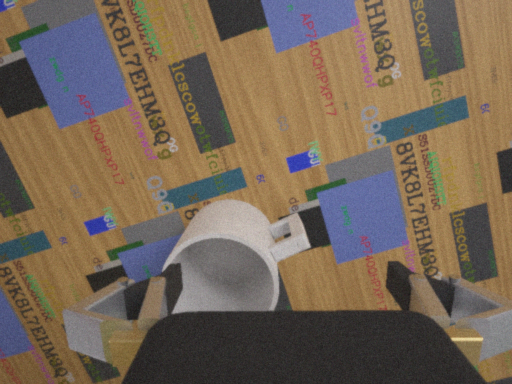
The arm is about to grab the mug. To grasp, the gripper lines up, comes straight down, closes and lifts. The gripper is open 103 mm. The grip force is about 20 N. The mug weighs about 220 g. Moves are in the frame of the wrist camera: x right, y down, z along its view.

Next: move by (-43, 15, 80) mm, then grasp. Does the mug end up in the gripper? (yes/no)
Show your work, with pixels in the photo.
Open fingertips: (149, 269) and (286, 268)
Their height above the table: 64 mm
Way in: clear.
The fingers overlap it by 18 mm from their tips.
Width at the pads: 82 mm
Once gripped, the pads press on it head-on.
Weight: about 220 g
Center of mass: (232, 255), 9 mm horizontally from the middle of where it's gripped
The pads can hold that.
Answer: yes

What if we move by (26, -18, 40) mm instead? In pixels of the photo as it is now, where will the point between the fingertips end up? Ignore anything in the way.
(319, 230)

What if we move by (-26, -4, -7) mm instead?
(231, 270)

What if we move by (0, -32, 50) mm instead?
(277, 207)

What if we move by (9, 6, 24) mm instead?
(296, 274)
